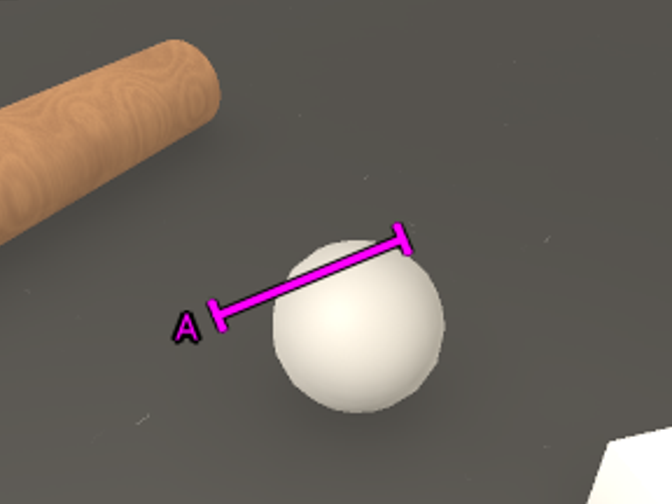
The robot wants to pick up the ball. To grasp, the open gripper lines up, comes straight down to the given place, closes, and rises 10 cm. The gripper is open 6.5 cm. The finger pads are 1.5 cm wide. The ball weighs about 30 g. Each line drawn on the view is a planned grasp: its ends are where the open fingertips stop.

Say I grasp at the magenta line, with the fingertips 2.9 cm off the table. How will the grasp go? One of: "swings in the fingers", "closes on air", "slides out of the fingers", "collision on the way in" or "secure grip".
slides out of the fingers
